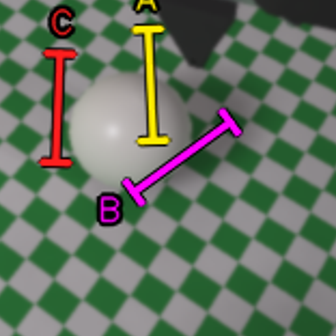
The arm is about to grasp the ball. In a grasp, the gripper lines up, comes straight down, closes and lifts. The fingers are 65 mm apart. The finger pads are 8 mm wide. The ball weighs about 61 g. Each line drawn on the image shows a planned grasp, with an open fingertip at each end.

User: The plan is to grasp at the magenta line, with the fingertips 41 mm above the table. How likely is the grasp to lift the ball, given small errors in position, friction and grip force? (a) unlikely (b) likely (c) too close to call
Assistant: a
